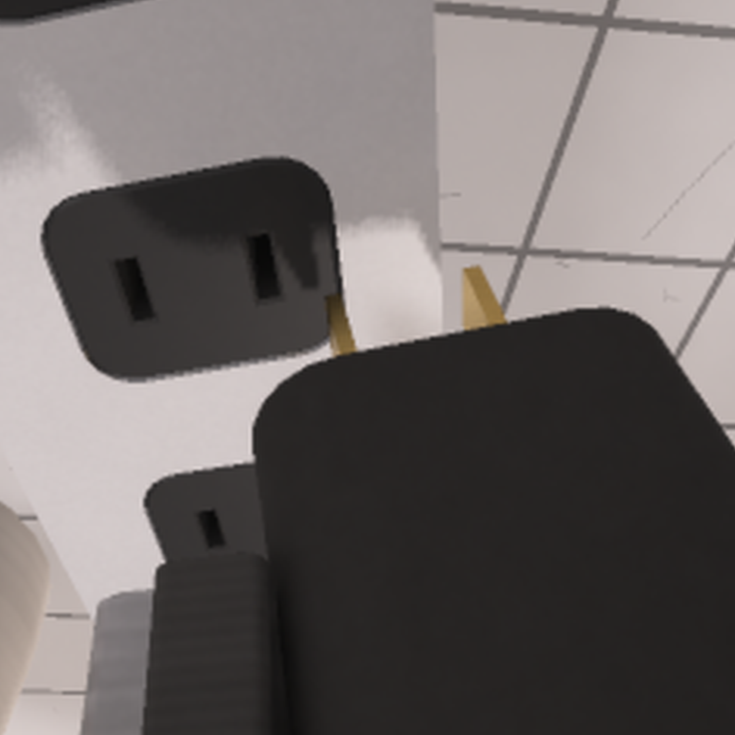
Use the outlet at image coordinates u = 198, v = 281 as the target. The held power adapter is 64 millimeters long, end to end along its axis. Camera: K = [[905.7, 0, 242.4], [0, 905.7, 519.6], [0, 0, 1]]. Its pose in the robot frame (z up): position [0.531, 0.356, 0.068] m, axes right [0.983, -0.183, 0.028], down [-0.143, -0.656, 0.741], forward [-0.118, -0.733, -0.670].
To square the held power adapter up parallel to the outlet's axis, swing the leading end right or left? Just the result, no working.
Right
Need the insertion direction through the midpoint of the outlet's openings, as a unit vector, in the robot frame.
[0.00, 0.00, -1.00]
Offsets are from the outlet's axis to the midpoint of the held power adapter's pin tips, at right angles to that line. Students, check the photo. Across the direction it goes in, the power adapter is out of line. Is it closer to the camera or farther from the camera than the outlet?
Farther
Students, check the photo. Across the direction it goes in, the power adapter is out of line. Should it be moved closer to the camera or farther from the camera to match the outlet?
Closer
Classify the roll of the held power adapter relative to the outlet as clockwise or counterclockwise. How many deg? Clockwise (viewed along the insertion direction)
0.8° clockwise
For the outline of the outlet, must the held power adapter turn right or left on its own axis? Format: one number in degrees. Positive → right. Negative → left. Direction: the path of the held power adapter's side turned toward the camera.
-0.8
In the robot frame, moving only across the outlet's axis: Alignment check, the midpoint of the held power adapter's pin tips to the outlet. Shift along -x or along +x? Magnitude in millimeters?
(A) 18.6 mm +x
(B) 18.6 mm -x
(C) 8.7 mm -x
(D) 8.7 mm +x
B
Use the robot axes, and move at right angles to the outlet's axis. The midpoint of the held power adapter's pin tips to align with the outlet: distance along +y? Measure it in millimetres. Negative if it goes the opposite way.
3.8
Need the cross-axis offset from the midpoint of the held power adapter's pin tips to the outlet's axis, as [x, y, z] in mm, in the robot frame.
[-18.6, 3.8, 0.0]
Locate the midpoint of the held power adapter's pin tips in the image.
(402, 307)
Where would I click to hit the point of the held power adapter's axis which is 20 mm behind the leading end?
(455, 452)
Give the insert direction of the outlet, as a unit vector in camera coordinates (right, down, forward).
[-0.03, -0.74, 0.67]
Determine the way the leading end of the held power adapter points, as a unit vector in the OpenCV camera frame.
[-0.09, -0.73, 0.68]
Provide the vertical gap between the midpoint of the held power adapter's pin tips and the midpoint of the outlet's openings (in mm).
4.3
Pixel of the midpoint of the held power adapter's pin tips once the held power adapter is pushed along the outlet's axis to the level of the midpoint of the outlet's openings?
(395, 281)
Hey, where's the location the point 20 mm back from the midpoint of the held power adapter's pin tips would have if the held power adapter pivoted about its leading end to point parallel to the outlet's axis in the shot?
(439, 455)
